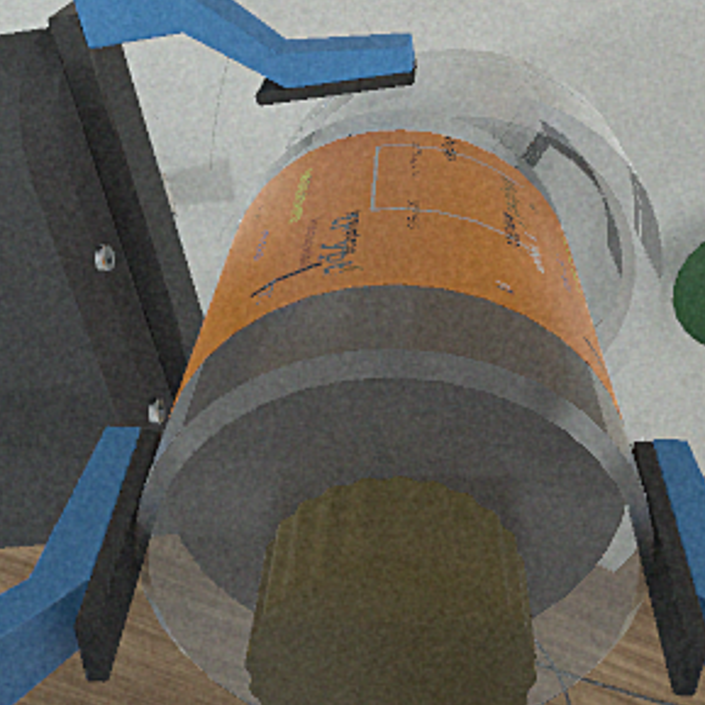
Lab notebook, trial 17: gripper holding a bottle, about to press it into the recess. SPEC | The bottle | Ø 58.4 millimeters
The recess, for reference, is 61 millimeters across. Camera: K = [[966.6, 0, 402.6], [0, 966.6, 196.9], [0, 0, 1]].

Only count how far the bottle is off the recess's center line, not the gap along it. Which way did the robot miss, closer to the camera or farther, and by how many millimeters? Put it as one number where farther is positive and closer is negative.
-6.0 mm
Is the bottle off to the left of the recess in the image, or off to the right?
It's off to the left.
